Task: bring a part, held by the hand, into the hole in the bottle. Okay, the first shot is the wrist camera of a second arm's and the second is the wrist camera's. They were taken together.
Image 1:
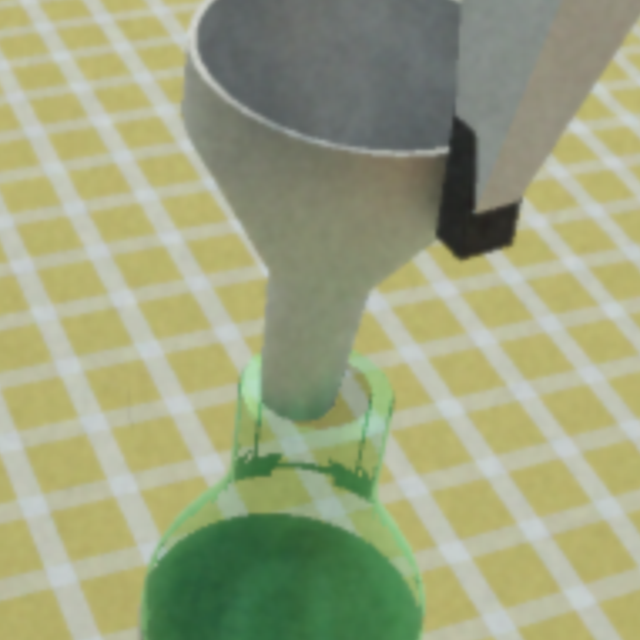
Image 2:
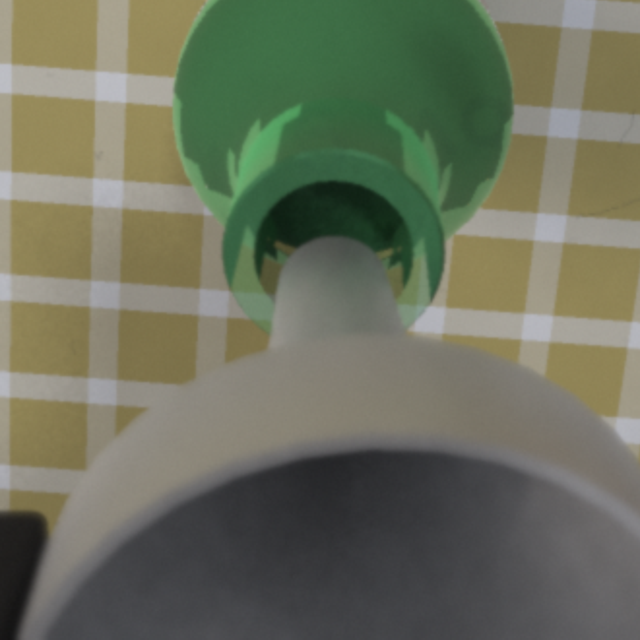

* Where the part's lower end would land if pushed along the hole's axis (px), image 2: [333, 284]
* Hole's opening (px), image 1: [317, 389]
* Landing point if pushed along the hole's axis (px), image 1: [297, 395]
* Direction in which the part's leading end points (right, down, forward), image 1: [-0.08, 0.65, 0.75]
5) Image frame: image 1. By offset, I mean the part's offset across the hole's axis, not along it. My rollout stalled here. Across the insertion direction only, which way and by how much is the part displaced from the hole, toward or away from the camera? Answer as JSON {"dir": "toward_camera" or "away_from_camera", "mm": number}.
{"dir": "toward_camera", "mm": 1.7}
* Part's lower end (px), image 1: [297, 392]
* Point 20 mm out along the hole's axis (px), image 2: [326, 358]
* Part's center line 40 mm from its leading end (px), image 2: [356, 555]
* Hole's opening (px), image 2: [333, 255]
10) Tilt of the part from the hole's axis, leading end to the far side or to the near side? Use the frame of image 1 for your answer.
Far side
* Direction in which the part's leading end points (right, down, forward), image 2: [-0.07, -0.26, 0.96]
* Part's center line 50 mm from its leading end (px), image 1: [353, 97]
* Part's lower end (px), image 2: [333, 287]
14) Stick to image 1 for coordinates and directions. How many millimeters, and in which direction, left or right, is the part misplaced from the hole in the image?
2.6 mm, left
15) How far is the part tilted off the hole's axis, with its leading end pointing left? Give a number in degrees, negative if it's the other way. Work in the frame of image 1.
2
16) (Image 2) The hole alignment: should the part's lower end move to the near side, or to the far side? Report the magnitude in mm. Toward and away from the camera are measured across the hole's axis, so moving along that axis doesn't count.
Near side, 3.1 mm
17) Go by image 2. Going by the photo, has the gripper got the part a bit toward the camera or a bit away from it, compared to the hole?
A bit away from the camera, 3.1 mm.
